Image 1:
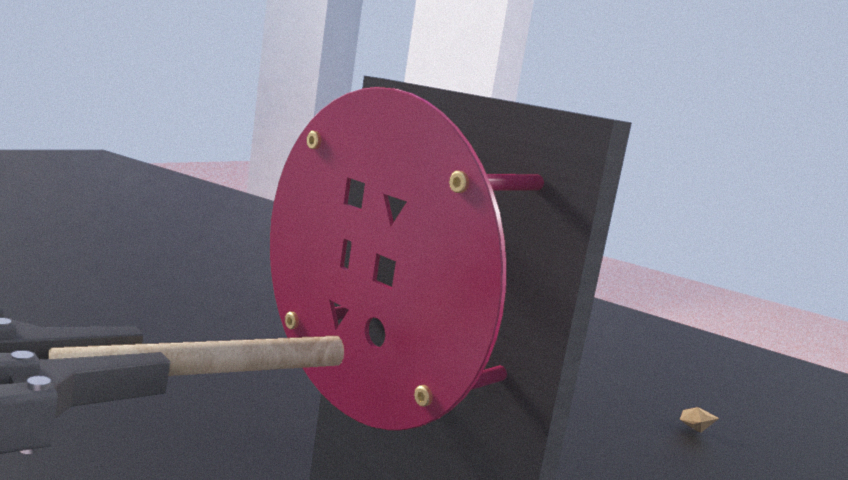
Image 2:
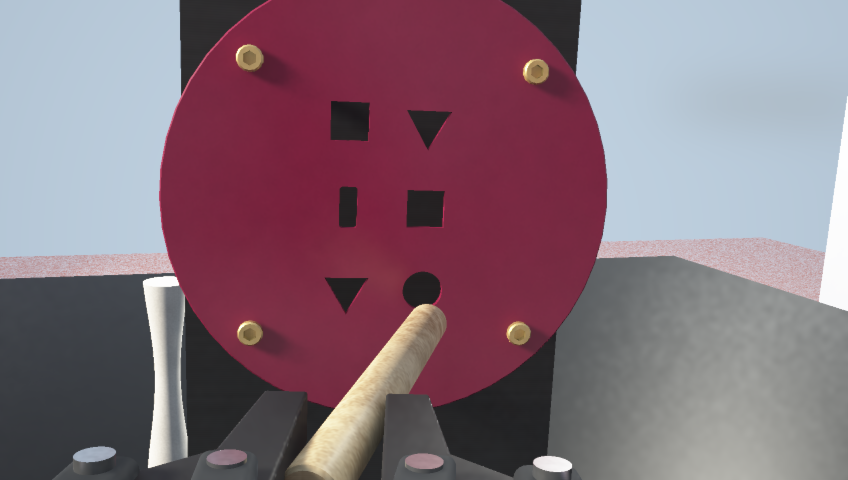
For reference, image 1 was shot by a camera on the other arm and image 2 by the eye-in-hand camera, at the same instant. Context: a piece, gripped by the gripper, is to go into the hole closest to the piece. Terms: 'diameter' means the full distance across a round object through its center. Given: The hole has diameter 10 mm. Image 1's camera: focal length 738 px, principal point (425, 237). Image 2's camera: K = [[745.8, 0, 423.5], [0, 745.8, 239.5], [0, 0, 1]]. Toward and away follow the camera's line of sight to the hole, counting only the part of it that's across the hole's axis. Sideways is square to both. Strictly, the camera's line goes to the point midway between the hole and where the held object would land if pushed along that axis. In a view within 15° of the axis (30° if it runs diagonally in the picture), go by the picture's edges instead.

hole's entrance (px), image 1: (374, 332)
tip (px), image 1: (339, 350)
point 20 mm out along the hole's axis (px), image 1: (325, 342)
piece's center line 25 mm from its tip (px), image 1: (259, 354)
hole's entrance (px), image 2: (422, 290)
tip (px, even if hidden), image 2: (428, 321)
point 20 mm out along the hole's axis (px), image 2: (433, 313)
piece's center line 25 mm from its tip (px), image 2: (403, 357)
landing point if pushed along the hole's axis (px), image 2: (421, 305)
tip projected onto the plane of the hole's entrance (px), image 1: (372, 343)
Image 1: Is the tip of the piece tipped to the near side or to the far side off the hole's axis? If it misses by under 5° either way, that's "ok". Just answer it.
near side
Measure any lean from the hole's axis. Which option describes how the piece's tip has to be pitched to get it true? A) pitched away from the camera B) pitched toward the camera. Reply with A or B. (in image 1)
A
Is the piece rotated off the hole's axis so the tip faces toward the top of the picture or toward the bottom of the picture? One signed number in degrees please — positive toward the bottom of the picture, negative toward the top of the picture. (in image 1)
8
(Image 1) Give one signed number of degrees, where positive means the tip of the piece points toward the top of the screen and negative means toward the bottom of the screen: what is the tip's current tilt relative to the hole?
-8
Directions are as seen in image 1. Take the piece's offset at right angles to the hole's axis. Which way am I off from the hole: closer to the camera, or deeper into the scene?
Deeper into the scene.
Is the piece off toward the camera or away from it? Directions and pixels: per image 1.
away
